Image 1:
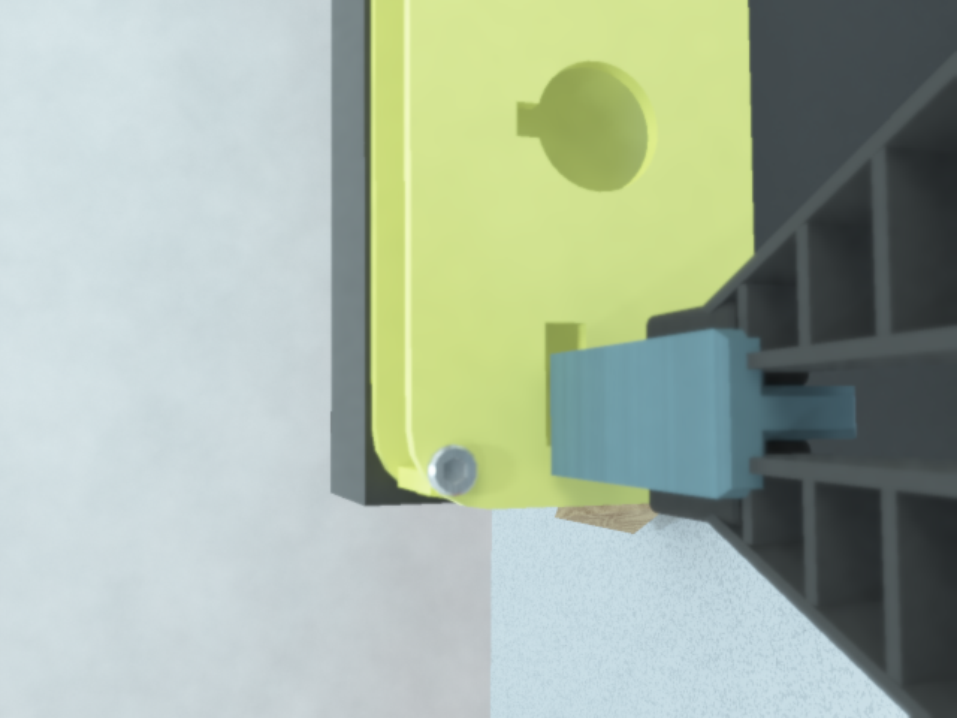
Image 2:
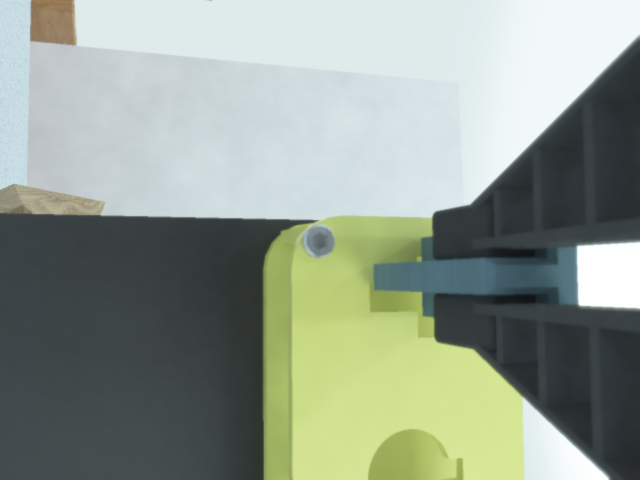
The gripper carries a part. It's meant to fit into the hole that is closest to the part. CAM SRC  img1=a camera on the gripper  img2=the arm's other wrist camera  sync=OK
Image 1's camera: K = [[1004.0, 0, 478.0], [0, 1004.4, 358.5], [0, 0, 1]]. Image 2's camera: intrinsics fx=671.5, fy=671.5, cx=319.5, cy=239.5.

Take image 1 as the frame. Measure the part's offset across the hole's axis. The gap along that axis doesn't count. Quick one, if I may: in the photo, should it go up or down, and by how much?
Up, 4 mm
